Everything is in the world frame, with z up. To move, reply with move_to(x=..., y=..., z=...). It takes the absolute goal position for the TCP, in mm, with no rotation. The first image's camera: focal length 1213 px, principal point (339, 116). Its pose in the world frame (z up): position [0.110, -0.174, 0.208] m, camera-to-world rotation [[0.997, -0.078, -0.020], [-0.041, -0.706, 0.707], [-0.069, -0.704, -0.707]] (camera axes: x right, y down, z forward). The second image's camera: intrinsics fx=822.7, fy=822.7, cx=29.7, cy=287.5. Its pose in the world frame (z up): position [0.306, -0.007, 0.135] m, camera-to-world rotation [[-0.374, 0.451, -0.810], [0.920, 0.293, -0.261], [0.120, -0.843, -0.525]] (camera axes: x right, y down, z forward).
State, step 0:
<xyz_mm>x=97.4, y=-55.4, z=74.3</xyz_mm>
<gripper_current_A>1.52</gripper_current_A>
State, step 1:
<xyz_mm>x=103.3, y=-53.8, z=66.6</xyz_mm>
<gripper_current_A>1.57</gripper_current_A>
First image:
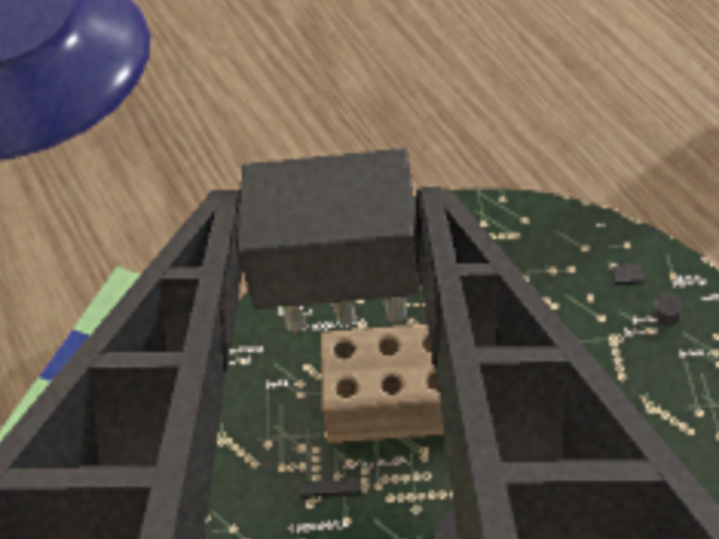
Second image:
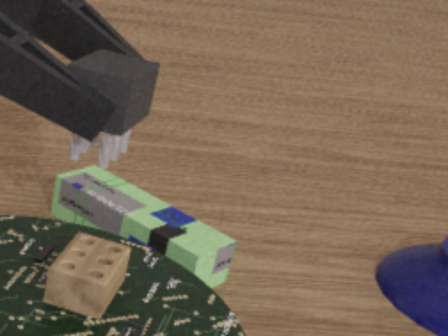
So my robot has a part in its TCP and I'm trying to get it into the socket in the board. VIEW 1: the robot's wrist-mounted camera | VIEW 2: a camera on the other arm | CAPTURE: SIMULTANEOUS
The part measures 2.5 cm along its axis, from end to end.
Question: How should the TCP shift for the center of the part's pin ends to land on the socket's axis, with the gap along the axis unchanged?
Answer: move_to(x=109.6, y=-49.0, z=66.6)
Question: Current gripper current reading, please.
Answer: 1.57 A
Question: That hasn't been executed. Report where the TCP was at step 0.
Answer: x=97.4, y=-55.4, z=74.3
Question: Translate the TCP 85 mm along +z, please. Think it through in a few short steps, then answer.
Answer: Now at x=103.3, y=-53.8, z=66.6
Move by x=0.0, y=0.0, z=85.0
x: 103.3 + 0.0 = 103.3
y: -53.8 + 0.0 = -53.8
z: 66.6 + 85.0 = 151.6
Final answer: move_to(x=103.3, y=-53.8, z=151.6)
